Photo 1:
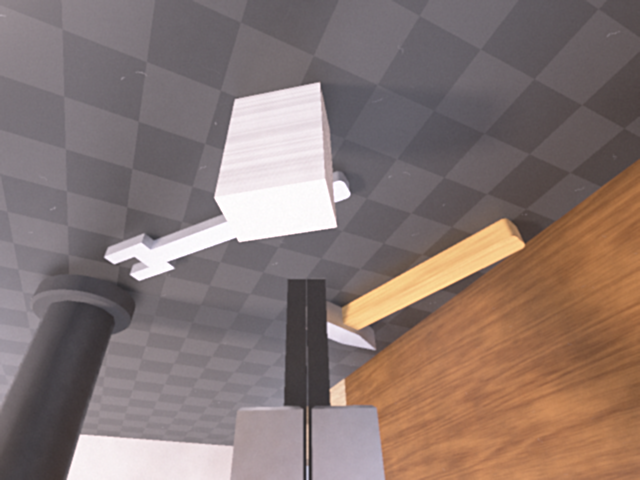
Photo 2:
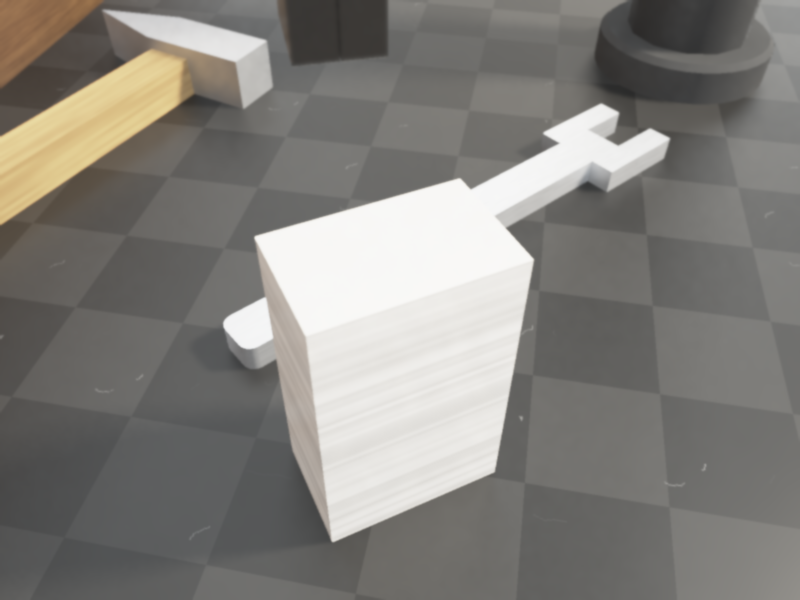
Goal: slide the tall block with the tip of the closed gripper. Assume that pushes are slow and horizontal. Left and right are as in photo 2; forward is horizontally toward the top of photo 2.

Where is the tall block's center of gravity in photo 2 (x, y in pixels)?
(392, 371)
